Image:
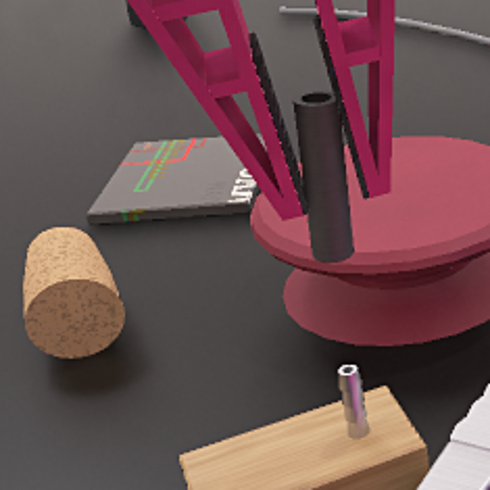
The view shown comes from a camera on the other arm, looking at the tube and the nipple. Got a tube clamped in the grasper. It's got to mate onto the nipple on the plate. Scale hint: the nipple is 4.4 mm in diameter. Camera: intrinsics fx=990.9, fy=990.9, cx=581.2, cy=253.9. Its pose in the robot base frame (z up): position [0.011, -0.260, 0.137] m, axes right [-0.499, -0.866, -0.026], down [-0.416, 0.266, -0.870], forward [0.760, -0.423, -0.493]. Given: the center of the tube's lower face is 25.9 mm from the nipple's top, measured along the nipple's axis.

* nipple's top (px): [347, 369]
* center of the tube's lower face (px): [333, 253]
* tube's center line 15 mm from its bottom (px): [324, 175]
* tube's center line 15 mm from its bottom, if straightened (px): [320, 176]
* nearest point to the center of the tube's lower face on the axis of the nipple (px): [327, 250]
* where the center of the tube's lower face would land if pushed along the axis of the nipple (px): [353, 373]
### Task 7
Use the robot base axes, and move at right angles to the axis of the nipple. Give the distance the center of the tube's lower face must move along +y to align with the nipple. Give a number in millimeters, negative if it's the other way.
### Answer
0.6
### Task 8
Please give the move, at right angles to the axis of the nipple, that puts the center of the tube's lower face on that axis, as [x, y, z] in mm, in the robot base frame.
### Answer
[1.7, 0.6, 0.0]
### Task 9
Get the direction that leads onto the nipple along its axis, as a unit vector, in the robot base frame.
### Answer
[0.00, 0.00, -1.00]
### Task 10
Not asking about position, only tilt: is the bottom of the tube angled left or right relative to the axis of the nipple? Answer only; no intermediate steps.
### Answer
left
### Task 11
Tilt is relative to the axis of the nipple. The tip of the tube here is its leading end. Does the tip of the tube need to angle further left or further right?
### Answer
Further right
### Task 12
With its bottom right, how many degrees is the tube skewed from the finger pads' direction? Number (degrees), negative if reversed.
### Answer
-9
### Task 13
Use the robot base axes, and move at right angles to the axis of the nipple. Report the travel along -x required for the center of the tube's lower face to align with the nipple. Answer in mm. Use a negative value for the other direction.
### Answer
-1.7
